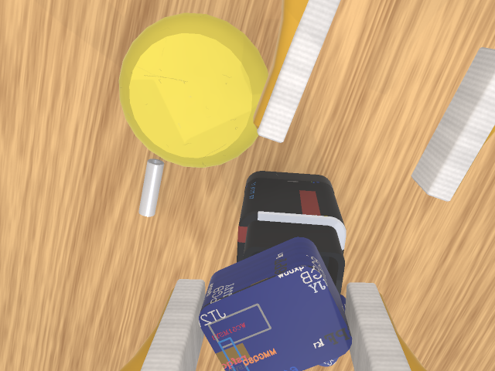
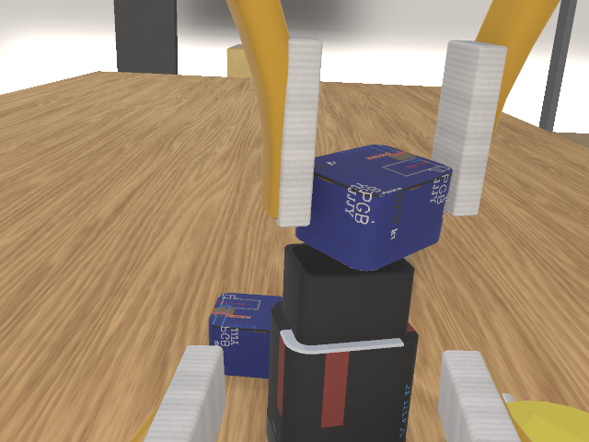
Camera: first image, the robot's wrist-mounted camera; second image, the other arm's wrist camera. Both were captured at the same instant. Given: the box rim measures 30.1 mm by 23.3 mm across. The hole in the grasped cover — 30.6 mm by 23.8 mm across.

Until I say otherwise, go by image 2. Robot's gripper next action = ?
Swing the grasped cover's rear end 2° left and 5° farther from the camera, pivoting on its leading end. Turn it 30° clockwise, as seen from its rear end. Shift the grasped cover 4.8 mm left and 1.4 mm closer to the camera. Then slide it straight on.
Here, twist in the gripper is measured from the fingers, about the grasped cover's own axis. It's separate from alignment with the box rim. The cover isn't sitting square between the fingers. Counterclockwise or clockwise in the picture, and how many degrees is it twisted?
Counterclockwise, 26°
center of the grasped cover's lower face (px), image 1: [275, 292]
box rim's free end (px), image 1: [291, 283]
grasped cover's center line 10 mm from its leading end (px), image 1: [274, 310]
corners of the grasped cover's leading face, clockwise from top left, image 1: [203, 276], [308, 230], [346, 308], [244, 349]
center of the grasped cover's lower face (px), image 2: [367, 236]
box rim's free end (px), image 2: [347, 257]
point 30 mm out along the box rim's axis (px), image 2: [356, 144]
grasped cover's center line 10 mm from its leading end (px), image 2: [372, 201]
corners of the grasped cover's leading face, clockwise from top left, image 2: [286, 233], [370, 206], [446, 239], [364, 276]
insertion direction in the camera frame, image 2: [-0.04, 0.95, 0.32]
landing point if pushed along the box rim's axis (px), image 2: [365, 257]
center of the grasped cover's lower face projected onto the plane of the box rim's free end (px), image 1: [275, 281]
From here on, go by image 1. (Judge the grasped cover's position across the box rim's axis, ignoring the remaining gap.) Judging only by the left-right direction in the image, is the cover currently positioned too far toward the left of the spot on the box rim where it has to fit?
Yes
